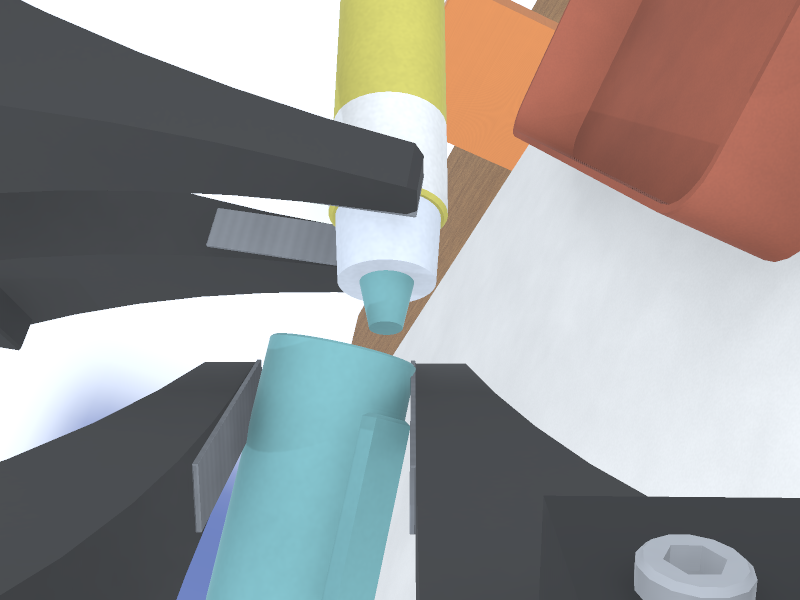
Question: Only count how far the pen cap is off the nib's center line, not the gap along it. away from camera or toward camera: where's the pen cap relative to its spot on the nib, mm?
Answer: toward camera, 7.2 mm
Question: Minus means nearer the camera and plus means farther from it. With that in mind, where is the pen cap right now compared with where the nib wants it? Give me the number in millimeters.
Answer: -7.2 mm
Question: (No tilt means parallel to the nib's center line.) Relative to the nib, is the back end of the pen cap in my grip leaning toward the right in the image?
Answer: No
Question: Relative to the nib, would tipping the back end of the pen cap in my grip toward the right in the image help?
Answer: Yes
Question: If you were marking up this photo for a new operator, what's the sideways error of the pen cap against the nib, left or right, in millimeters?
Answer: Left, 5.6 mm
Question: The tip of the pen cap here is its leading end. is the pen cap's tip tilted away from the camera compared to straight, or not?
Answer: no
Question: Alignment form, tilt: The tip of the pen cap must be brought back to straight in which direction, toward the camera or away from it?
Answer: The tip must be brought back 15° away from the camera.
